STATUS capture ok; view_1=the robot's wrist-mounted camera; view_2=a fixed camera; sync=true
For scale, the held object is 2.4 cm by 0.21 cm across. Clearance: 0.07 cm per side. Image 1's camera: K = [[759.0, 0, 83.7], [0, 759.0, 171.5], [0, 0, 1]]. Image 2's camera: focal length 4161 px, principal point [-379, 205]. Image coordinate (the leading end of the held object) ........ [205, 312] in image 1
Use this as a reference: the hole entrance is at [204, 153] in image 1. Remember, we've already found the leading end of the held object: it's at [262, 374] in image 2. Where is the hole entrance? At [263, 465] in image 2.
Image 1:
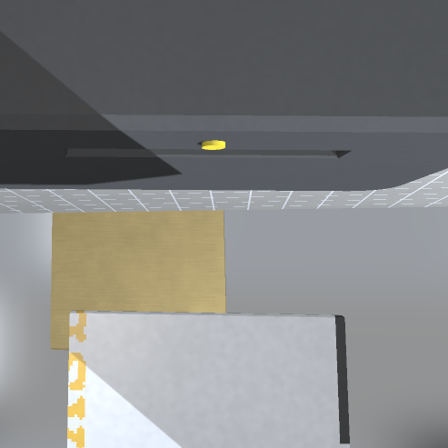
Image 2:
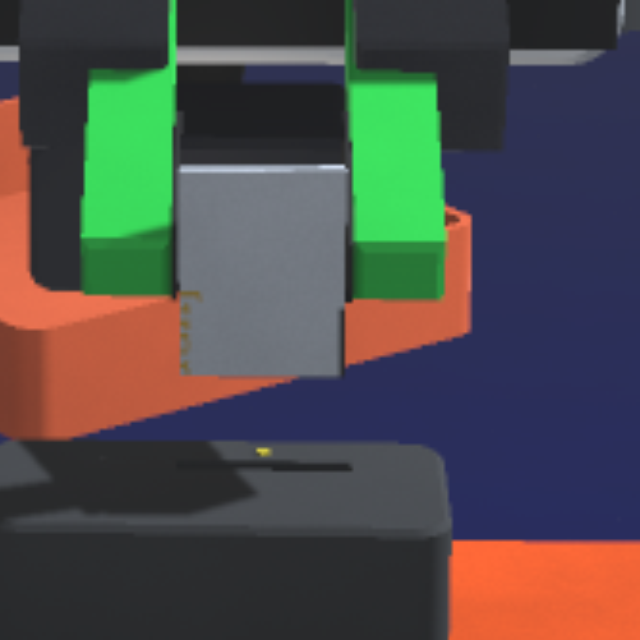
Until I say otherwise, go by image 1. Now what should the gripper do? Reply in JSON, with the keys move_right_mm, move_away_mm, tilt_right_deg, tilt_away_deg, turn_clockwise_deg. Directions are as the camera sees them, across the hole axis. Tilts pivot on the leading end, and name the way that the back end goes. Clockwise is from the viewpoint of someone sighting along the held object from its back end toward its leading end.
{"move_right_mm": 0.2, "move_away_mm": 0.1, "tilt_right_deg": 1, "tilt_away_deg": 0, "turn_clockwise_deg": 0}

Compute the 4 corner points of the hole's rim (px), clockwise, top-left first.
[66, 148], [349, 150], [336, 158], [67, 156]

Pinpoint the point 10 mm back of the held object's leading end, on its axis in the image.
[206, 430]

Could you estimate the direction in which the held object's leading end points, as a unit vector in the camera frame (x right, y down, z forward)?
[0.02, -0.99, 0.17]

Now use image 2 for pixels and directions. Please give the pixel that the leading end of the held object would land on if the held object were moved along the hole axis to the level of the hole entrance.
[261, 465]

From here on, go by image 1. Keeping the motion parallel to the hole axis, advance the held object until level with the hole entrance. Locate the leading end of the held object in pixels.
[202, 153]

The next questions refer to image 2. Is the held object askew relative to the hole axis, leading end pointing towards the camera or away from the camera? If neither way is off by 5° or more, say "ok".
ok

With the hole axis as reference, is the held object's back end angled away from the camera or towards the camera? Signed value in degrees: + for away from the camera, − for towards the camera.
0

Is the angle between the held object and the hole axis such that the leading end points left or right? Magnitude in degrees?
right, 1°

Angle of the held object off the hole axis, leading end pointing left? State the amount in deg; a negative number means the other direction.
-1
